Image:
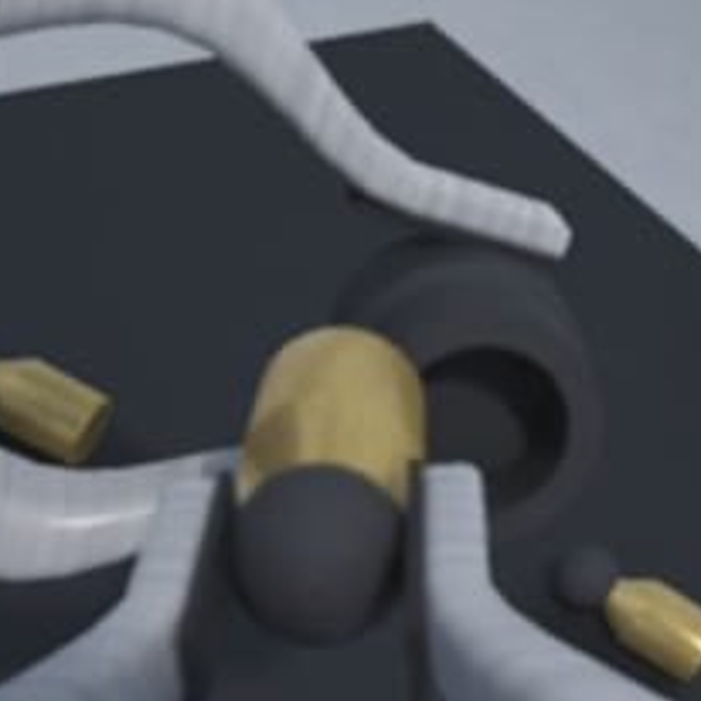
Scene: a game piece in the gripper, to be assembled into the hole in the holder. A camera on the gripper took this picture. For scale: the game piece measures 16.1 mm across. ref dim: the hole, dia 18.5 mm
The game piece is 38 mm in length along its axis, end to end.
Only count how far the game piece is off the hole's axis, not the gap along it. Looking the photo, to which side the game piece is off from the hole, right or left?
Left

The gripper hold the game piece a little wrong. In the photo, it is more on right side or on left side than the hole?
Left side

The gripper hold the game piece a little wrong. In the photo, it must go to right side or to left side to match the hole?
Right side

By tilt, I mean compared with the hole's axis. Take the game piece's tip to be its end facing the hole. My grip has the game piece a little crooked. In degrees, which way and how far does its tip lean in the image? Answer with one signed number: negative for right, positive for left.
-6.6°

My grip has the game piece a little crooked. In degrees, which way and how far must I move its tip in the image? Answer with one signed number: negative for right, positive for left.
6.6°

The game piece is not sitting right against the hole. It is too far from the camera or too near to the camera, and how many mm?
Too near to the camera, by 7.4 mm.

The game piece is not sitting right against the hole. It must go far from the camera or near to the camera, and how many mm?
Far from the camera, by 7.4 mm.

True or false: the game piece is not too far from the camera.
True
